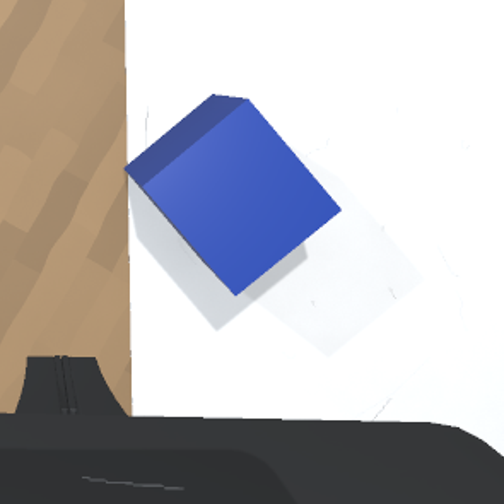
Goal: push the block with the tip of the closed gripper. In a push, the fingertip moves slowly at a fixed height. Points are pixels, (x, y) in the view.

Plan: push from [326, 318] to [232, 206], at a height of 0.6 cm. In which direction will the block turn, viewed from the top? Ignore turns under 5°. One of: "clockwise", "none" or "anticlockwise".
none
